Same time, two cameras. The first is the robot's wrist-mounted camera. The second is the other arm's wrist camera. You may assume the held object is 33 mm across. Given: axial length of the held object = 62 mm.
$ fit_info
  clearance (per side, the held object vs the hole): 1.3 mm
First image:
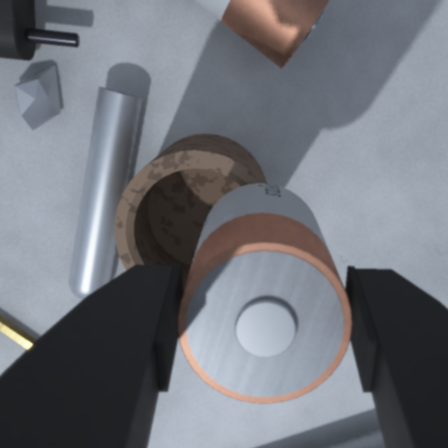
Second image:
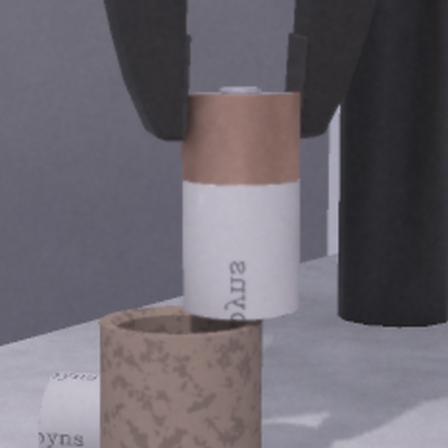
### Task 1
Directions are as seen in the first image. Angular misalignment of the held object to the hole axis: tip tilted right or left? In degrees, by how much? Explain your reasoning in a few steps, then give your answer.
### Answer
Tip at [261, 243]
50 mm back along its center line: [264, 306]
If it were straight, that would be at [270, 299]
The difference has a component of 6.4 px left
At about 4.91 px/mm, that's 6.4 / 4.91 = 1.3 mm
Its tail end leans asin(1.3 / 50) = 1° that way, so its tip points right
Answer: Right, 1°
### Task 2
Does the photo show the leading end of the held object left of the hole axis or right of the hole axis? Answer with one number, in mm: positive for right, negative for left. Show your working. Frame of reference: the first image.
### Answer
Tip at [261, 243], hole at [198, 235]
Gap along the axis ≈ 2.6 mm
Pushed straight in, it lands at [261, 240]
Its miss has a component of 62.7 px right
Scale that way ≈ 3.59 px/mm
Offset = 62.7 / 3.59 = 17.5 mm
Answer: 17.5
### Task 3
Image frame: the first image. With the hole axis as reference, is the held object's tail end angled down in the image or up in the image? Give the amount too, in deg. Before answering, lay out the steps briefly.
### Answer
Tip at [261, 243]
50 mm back along its center line: [264, 306]
If it were straight, that would be at [270, 299]
The difference has a component of 7.6 px down in the image
At about 4.67 px/mm, that's 7.6 / 4.67 = 1.6 mm
Its tail end leans asin(1.6 / 50) = 2° that way, so its tip points up in the image
Answer: Down, 2°
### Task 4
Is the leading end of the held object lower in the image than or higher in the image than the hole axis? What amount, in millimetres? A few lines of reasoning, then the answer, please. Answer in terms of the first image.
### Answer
Tip at [261, 243], hole at [198, 235]
Gap along the axis ≈ 2.6 mm
Pushed straight in, it lands at [261, 240]
Its miss has a component of 7.0 px down in the image
Scale that way ≈ 3.53 px/mm
Offset = 7.0 / 3.53 = 2.0 mm
Answer: Lower, 2.0 mm
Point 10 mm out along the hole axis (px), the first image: [196, 243]
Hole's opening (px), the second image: [181, 320]
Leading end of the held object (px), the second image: [241, 307]
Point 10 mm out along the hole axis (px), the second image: [181, 284]
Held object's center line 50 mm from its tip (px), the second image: [241, 132]
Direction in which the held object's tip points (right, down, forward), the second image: [0.00, 0.99, 0.13]
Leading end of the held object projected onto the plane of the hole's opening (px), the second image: [241, 316]
